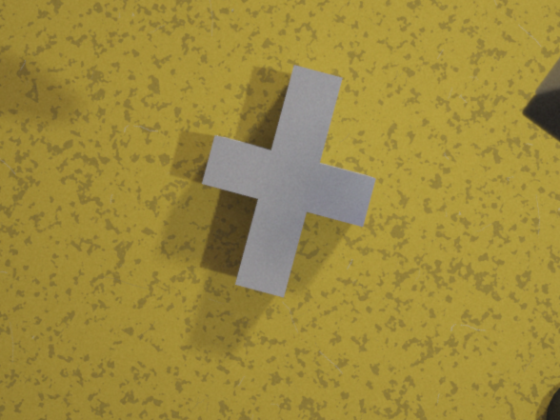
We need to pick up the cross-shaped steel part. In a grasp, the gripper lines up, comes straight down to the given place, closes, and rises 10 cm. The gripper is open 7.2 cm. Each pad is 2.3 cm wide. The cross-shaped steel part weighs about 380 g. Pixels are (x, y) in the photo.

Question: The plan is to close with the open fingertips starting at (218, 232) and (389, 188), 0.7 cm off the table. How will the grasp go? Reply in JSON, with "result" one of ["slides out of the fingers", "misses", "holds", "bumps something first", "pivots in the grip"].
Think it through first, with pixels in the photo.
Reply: Way in: clear.
The fingers overlap it by 1.3 cm from their tips.
Width at the pads: 5.6 cm
Once gripped, the pads press on it about 15° from head-on.
Weight: about 380 g
Center of mass: (289, 179), 1.4 cm horizontally from the middle of where it's gripped
The pads can hold that.
Answer: {"result": "holds"}
